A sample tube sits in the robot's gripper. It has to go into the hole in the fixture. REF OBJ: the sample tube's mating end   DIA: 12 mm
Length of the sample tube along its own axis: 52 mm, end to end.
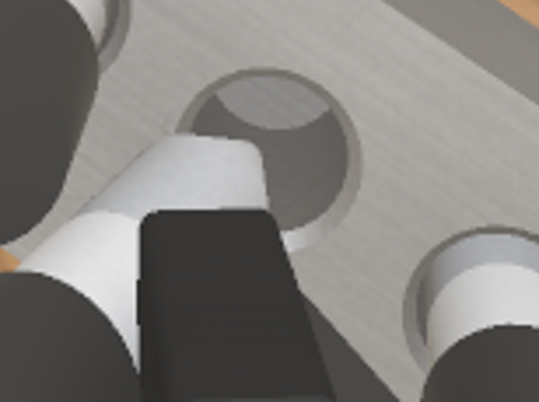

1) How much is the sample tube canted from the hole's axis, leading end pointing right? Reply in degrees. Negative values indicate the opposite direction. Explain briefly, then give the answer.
Leading end at (244, 158)
30 mm back along its center line: (87, 329)
If it were straight, that would be at (220, 350)
The difference has a component of 135.8 px left
At about 15.28 px/mm, that's 135.8 / 15.28 = 8.9 mm
Its back end leans asin(8.9 / 30) = 17° that way, so its leading end points right
=> 17
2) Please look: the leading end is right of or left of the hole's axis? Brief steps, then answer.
Leading end at (244, 158), hole at (266, 160)
Gap along the axis ≈ 1.7 mm
Pushed straight in, it lands at (245, 149)
Its miss has a component of 21.8 px left
Scale that way ≈ 12.12 px/mm
Offset = 21.8 / 12.12 = 1.8 mm
=> Left
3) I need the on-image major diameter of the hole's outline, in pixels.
164 px
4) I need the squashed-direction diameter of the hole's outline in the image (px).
155 px
